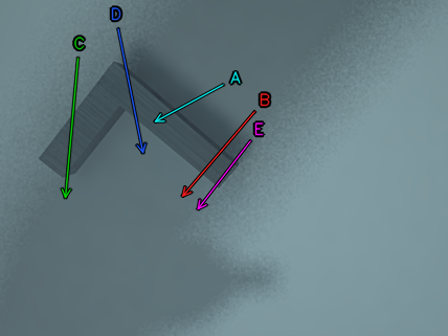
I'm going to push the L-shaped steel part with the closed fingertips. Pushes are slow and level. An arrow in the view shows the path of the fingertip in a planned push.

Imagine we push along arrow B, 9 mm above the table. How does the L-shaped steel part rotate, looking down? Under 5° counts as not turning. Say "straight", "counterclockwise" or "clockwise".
clockwise
